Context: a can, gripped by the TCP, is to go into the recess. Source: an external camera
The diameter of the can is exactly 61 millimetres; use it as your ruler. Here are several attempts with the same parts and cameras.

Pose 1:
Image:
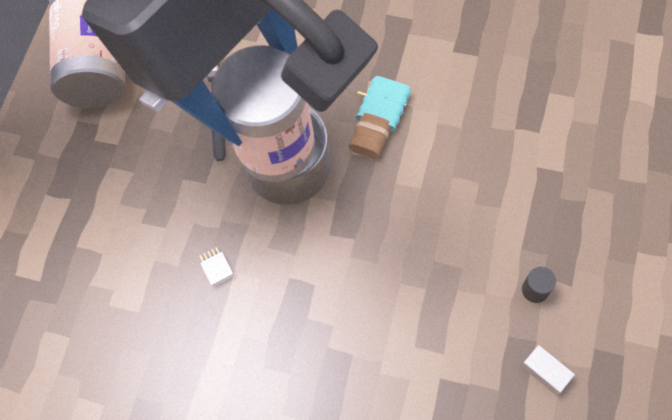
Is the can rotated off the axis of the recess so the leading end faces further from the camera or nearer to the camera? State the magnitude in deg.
1.4° further
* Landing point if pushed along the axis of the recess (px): (277, 150)

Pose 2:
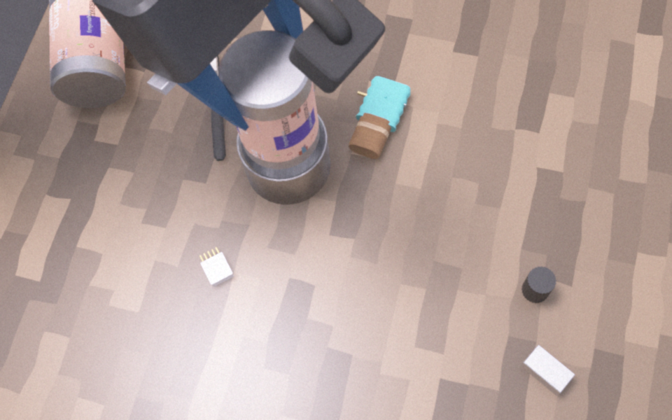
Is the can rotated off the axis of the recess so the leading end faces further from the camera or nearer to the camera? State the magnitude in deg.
0.0°
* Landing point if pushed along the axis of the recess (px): (281, 139)

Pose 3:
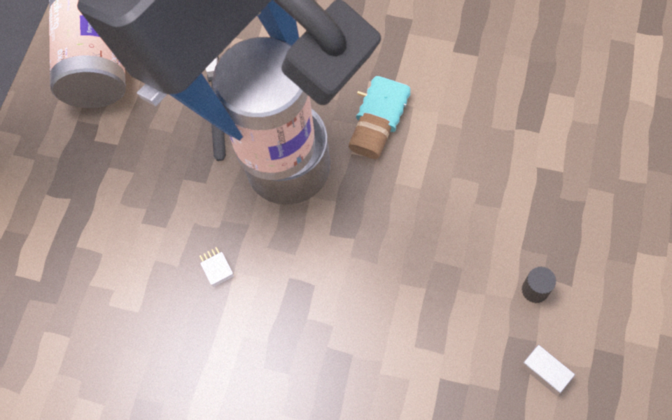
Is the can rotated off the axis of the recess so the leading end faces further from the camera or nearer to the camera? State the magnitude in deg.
0.6° nearer
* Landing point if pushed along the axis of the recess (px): (278, 156)

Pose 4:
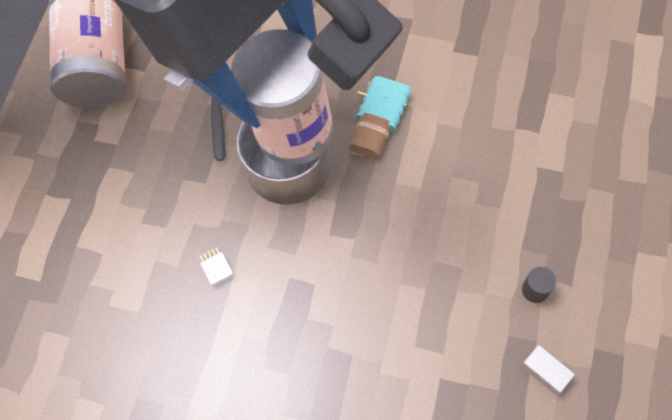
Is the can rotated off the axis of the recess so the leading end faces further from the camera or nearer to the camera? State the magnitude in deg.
0.4° further
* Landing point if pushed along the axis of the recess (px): (295, 131)

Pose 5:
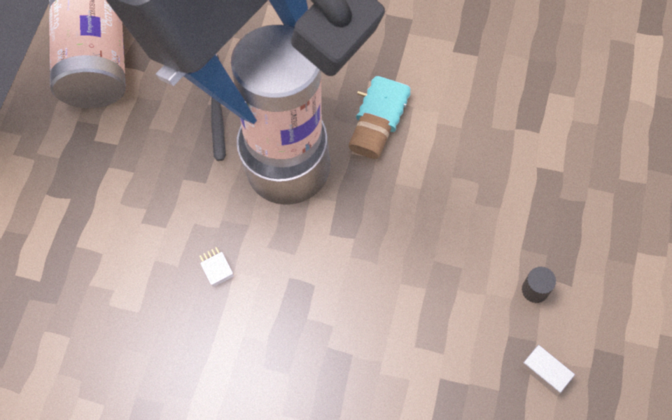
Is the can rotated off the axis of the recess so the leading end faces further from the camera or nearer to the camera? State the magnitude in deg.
3.3° nearer
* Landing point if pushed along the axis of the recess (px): (283, 136)

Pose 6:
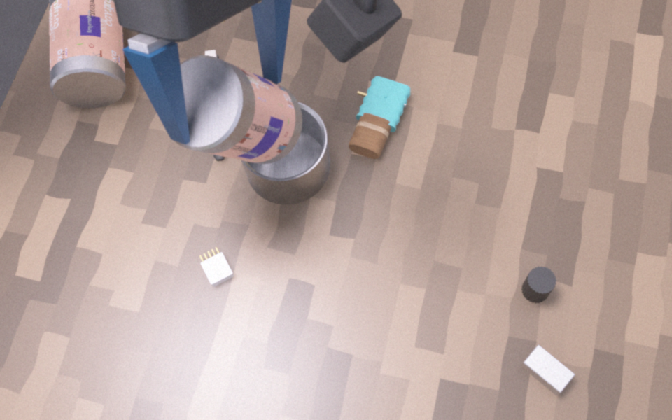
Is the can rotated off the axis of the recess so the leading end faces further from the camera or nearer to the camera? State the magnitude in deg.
14.2° further
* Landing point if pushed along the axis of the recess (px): (271, 142)
